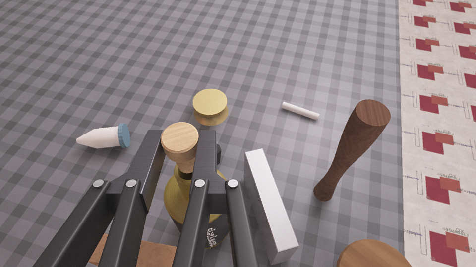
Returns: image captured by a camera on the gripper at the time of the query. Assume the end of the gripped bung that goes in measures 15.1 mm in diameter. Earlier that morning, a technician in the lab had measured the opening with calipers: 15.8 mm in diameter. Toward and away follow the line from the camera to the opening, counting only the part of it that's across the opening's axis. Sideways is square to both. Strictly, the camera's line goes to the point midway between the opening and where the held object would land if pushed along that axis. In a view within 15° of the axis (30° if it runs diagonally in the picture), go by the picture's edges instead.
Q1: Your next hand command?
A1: It's lined up and straight, so slide it straight in.
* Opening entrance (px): (189, 169)
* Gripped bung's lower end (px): (188, 164)
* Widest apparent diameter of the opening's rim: 24 px
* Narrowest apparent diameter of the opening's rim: 20 px
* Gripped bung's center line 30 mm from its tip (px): (180, 139)
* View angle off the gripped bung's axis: 30°
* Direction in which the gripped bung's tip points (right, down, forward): [0.00, 0.56, 0.83]
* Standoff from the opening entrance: 7 mm
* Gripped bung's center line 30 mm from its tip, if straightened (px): (180, 139)
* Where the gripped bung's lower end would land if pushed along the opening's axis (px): (189, 169)
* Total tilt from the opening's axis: 0°
